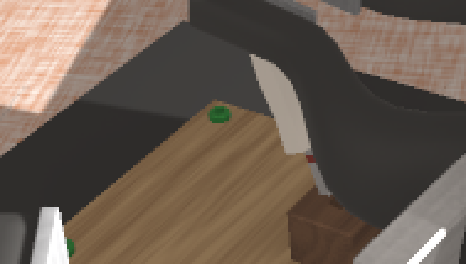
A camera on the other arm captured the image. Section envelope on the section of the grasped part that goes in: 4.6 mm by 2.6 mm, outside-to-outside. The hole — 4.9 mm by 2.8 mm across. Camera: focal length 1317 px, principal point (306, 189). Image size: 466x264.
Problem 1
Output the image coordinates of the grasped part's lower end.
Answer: (332, 190)
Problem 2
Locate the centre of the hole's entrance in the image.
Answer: (341, 199)
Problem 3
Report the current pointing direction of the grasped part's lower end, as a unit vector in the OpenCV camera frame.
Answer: [0.34, 0.90, 0.27]
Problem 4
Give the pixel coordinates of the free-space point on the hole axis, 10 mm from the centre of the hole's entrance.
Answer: (339, 150)
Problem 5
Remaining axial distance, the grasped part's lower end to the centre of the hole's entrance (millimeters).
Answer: 2.4 mm
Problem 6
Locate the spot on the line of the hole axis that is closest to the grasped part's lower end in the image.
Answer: (340, 187)
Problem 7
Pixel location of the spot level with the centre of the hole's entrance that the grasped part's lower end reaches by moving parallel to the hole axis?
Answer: (333, 201)
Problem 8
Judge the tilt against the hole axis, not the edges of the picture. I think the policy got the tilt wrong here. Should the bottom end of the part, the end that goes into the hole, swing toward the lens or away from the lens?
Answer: away
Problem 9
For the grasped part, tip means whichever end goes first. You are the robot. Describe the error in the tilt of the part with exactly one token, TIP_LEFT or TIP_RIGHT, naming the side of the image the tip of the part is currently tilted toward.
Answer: TIP_RIGHT
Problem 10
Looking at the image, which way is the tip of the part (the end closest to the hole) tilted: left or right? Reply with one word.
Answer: right
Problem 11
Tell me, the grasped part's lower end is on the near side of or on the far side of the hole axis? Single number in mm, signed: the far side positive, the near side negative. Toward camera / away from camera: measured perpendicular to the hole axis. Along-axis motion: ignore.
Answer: -0.6
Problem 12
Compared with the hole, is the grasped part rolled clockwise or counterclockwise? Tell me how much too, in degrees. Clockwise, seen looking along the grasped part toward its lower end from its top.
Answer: Can't tell exactly from this view: somewhere between 9° clockwise and 25° counterclockwise. I'd look again from closer, or from another side.
